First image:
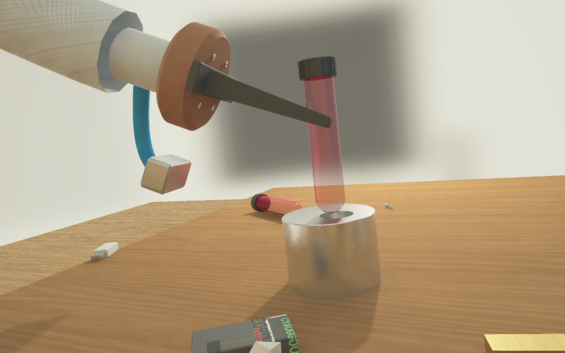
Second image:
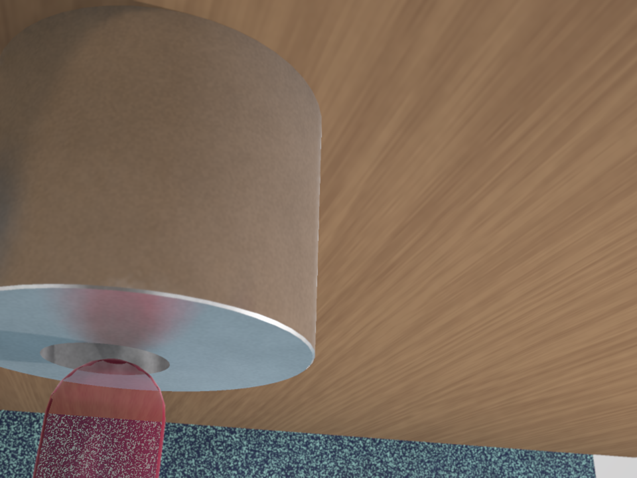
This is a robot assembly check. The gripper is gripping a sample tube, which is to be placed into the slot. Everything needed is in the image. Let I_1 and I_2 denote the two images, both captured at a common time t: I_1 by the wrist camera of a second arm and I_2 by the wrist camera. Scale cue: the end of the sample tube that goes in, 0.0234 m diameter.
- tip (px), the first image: (331,212)
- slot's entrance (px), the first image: (336,214)
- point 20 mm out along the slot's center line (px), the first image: (334,189)
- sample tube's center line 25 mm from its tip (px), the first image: (328,181)
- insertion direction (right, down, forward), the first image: [0.11, 0.99, 0.11]
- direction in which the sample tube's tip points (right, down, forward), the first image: [0.11, 0.99, 0.11]
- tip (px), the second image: (115,361)
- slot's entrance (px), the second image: (106,360)
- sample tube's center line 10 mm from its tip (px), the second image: (107,409)
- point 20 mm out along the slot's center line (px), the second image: (90,457)
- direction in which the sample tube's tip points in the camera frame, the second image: [0.03, -0.91, 0.42]
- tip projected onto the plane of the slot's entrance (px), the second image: (116,355)
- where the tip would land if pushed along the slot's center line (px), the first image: (331,214)
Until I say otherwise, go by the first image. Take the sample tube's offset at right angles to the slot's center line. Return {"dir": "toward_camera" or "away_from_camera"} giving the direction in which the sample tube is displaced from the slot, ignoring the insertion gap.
{"dir": "away_from_camera"}
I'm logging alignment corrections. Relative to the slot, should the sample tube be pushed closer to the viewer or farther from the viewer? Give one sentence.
It should be pushed closer to the viewer.
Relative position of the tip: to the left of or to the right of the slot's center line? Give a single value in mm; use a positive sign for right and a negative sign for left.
-3.7
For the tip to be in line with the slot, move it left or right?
right
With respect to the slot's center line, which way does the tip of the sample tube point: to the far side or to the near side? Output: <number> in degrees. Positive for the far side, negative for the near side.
0
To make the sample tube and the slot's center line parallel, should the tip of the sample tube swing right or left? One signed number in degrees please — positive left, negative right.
0
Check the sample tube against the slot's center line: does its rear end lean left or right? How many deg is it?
0 deg
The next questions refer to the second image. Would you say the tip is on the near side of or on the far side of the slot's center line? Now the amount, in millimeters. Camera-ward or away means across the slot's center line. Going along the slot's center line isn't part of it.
4.6 mm to the near side
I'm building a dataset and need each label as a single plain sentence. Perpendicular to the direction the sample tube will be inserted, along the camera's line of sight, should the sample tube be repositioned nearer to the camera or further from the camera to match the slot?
It should be repositioned further from the camera.
